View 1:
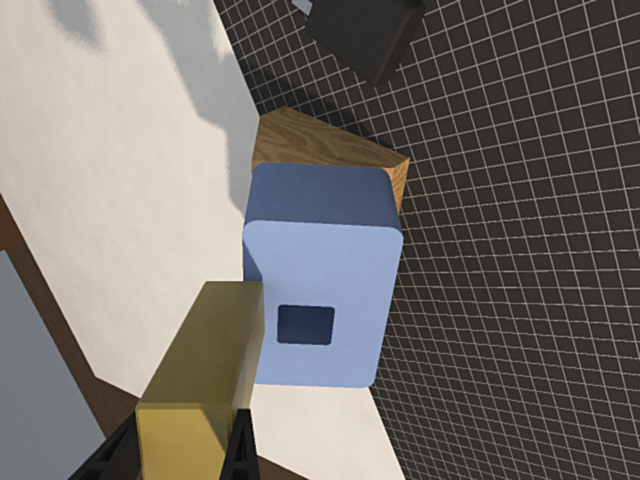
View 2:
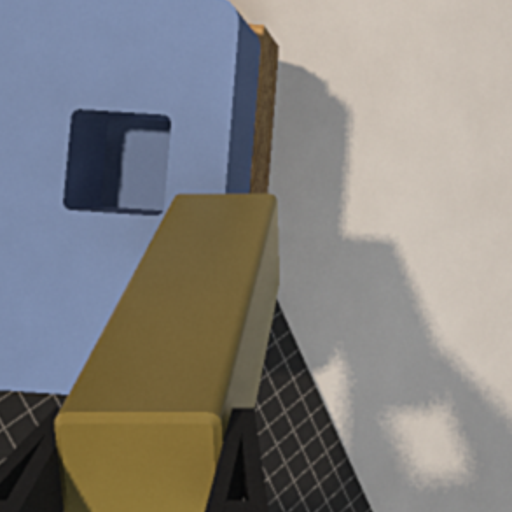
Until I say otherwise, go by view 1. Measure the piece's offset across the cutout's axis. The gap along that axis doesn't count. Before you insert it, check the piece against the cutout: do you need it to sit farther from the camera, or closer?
Farther

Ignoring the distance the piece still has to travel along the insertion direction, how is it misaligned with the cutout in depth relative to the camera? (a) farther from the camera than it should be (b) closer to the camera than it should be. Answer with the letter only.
b

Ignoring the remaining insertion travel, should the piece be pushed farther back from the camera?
Yes.

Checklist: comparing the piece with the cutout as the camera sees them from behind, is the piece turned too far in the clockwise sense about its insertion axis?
No

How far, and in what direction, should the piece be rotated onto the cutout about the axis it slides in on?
4 degrees clockwise

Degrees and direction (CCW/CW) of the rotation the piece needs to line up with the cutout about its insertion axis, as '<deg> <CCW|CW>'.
4 CW

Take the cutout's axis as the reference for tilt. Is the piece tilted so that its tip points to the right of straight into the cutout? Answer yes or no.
yes

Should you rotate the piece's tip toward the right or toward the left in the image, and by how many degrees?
Toward the left, 3°

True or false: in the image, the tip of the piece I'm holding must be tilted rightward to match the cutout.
False

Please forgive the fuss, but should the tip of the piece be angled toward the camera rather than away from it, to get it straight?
Yes

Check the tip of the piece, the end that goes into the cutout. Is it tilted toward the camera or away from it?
Away from it

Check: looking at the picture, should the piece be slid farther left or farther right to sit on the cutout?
Farther right
